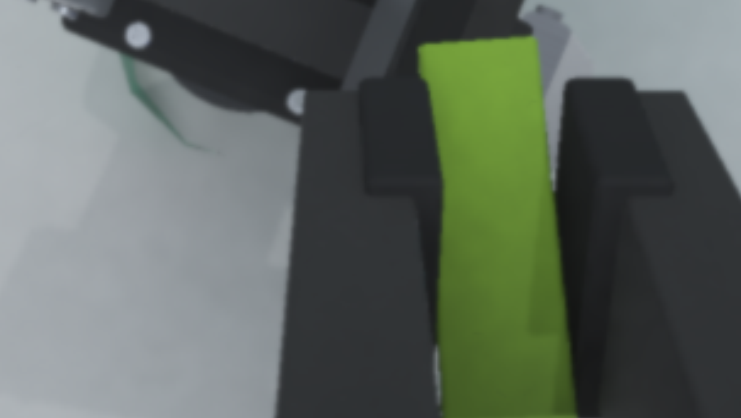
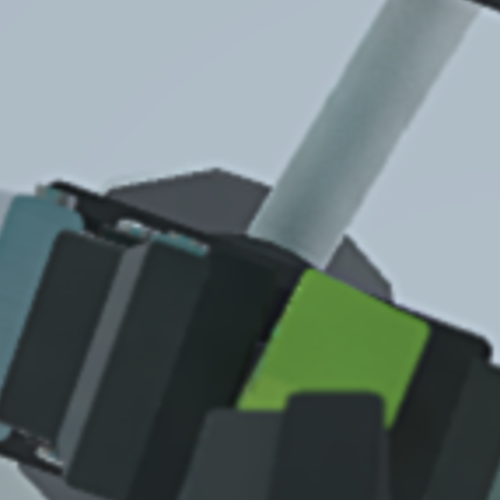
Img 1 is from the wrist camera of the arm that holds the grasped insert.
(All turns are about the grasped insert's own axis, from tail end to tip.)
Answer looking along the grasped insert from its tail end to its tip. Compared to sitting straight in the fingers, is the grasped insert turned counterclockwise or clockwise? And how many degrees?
counterclockwise, 6°
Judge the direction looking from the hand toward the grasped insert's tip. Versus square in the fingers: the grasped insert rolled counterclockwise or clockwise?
counterclockwise
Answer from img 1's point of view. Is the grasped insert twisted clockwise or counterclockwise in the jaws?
counterclockwise
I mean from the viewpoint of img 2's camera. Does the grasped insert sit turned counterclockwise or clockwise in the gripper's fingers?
clockwise
